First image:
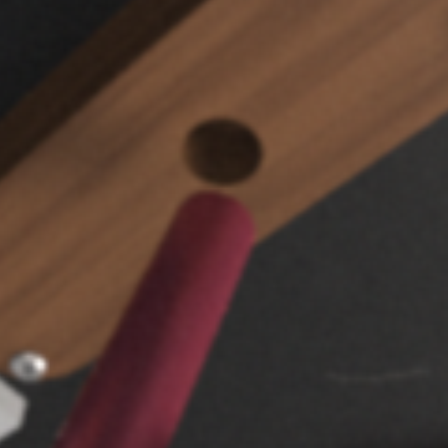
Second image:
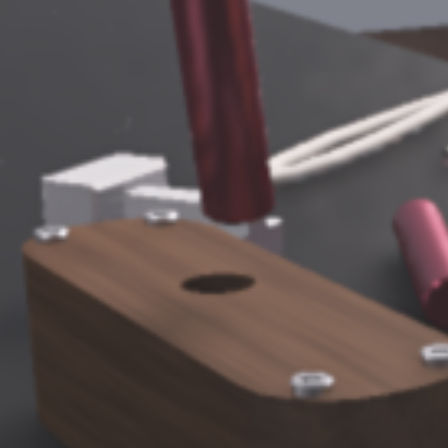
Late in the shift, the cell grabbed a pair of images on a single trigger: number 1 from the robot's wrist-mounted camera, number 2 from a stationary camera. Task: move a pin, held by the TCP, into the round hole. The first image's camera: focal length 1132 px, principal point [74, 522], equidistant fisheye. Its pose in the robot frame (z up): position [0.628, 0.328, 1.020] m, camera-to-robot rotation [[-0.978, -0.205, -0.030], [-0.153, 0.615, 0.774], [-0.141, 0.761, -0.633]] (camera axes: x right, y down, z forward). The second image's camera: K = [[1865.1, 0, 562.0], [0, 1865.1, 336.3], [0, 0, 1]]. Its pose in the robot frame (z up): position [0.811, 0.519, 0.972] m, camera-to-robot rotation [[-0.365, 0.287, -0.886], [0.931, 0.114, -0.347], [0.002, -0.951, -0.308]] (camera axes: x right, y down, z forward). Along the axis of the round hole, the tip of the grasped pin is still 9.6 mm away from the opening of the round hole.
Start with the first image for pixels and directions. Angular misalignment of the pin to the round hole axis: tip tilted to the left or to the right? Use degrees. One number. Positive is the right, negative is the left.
12
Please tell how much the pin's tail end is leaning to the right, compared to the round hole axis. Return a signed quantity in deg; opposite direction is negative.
-12
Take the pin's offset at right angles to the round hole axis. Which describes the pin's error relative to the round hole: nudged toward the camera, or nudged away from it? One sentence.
It's nudged away from the camera.
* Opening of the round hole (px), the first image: [222, 152]
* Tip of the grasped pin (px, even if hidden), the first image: [216, 222]
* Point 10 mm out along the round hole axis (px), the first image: [218, 199]
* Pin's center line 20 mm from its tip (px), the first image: [164, 332]
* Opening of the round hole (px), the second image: [218, 283]
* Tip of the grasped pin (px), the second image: [239, 211]
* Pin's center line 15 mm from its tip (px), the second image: [223, 98]
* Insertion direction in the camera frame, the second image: [0.00, 0.95, 0.31]
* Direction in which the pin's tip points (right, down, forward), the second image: [0.04, 0.87, 0.49]
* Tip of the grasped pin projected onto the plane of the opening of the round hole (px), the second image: [243, 285]
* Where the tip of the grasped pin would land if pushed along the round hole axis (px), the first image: [219, 176]
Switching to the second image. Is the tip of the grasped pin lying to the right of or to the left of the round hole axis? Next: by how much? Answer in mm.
3.1 mm right
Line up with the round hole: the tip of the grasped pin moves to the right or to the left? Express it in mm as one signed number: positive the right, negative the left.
-3.1
